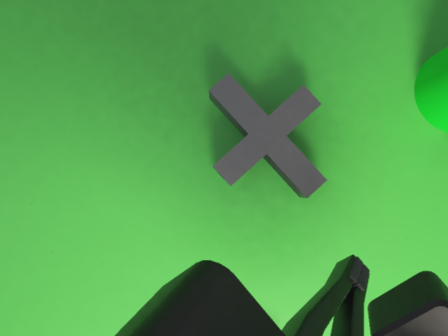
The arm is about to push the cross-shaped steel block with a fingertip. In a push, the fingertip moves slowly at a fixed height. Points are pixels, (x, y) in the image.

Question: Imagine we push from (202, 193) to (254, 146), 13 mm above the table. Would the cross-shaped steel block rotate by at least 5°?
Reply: No
